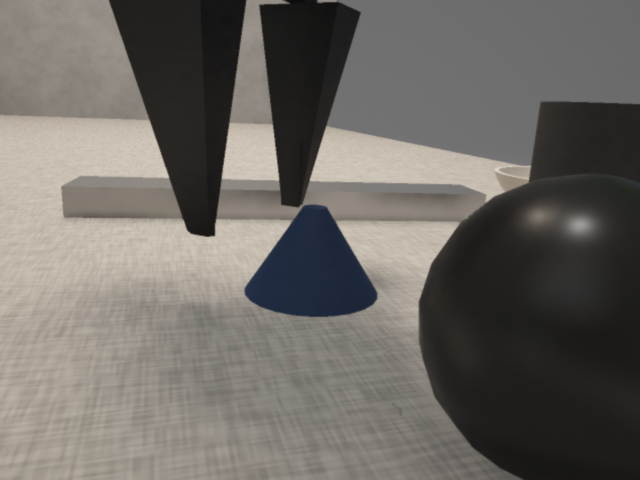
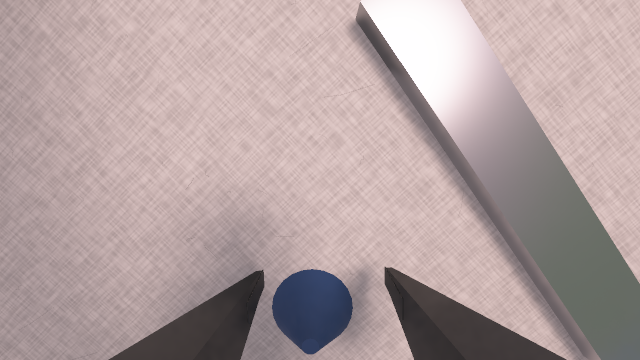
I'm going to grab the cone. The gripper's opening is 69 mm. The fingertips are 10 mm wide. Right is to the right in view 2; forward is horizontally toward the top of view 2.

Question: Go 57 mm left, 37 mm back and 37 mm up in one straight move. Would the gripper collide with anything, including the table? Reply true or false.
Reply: false
